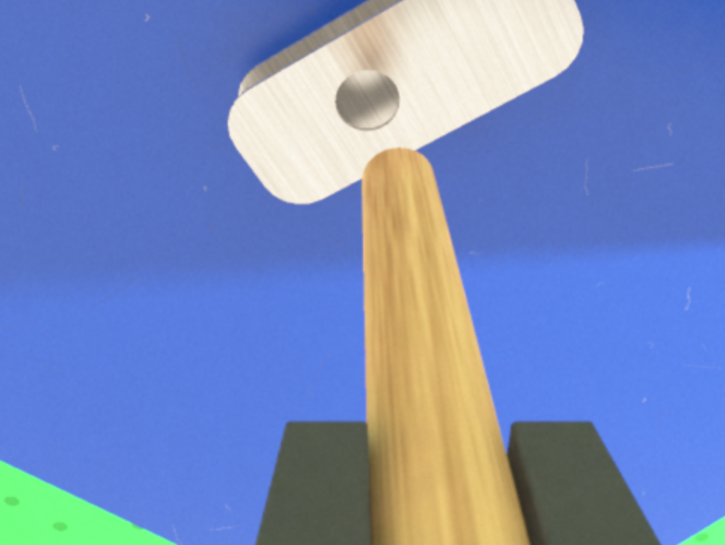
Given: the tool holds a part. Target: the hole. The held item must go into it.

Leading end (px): (398,180)
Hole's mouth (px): (367,101)
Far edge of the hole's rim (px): (372,130)
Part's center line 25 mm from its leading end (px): (408,254)
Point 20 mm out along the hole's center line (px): (372,134)
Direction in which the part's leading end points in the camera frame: [0.00, -0.41, 0.91]
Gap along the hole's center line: 37.3 mm
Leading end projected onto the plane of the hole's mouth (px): (383,108)
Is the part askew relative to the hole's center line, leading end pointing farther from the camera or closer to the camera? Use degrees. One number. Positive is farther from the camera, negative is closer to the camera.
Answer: 1
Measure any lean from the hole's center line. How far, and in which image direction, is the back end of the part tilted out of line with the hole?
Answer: 2° to the left
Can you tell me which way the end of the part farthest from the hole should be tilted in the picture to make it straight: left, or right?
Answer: Right
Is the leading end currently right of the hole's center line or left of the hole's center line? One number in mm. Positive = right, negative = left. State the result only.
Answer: 3.4
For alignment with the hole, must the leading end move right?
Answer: No
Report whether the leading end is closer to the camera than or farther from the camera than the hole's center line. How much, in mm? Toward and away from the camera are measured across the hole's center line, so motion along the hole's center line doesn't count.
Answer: 2.6 mm farther
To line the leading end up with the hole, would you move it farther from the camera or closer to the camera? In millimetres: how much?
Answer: 2.6 mm closer
